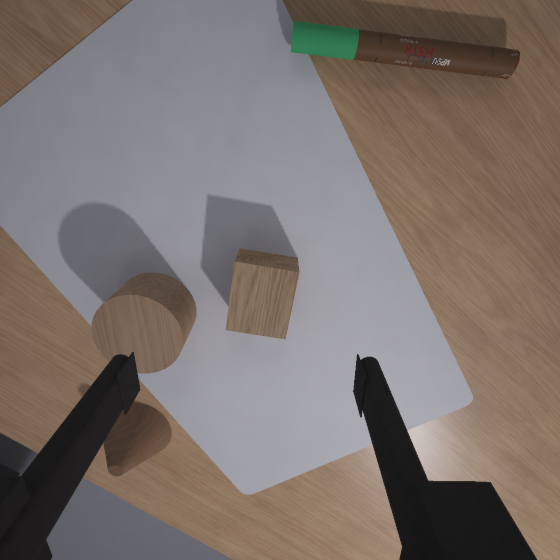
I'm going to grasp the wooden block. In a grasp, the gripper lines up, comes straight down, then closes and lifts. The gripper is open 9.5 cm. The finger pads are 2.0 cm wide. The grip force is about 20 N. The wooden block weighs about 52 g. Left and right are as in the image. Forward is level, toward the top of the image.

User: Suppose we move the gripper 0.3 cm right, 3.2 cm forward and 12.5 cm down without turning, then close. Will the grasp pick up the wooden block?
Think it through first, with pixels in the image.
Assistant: Open fingertips: (200, 229) and (330, 230)
Their height above the table: 1.6 cm
Way in: clear.
Between the pads: nothing. They close 0.9 cm to the side of it.
Answer: No.

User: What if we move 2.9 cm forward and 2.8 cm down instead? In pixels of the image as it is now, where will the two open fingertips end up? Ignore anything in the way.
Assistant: (150, 284) and (348, 285)

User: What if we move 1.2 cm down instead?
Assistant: (147, 354) and (349, 356)
